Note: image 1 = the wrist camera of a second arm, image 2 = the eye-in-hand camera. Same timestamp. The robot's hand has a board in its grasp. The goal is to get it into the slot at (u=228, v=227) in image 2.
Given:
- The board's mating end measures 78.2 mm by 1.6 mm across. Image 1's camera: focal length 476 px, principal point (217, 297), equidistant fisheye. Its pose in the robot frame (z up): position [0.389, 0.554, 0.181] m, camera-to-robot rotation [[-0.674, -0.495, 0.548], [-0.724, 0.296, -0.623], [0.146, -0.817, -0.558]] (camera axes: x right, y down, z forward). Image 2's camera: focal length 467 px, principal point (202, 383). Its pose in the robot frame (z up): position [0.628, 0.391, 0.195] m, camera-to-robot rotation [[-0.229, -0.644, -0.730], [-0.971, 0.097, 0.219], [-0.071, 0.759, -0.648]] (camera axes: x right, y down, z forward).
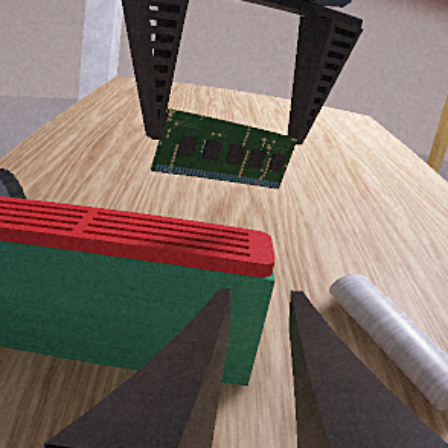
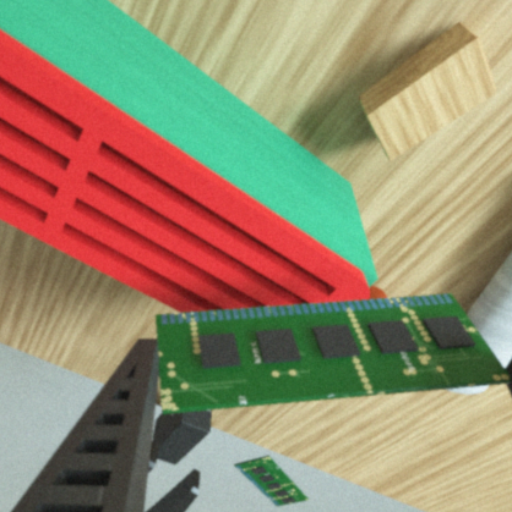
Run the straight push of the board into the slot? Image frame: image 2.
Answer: Not yet. Tilt the board's tail end 6.8° left and 5.9° to the near side, pivoting on its leading end. Turn it 32.5° clockwise, as seen from its tail end. Shift the board 18.0 mm left and 12.1 mm to the near side. Then guide it straight in.
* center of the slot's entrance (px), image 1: (171, 223)
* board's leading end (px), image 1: (220, 180)
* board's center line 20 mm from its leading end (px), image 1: (232, 143)
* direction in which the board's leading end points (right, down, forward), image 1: [-0.30, 0.83, 0.47]
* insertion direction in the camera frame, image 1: [-0.15, 0.86, 0.49]
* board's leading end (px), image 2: (306, 305)
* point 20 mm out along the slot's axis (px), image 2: (229, 265)
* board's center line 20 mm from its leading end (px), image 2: (327, 361)
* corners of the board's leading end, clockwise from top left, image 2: (161, 313), (444, 293), (442, 297), (162, 318)
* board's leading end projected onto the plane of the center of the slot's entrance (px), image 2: (294, 254)
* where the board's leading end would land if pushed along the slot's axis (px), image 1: (212, 226)

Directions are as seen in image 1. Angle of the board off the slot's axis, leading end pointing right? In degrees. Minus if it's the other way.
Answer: -9.0

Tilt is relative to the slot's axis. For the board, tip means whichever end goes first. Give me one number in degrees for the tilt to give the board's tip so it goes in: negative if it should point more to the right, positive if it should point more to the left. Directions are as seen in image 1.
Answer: -9.0°
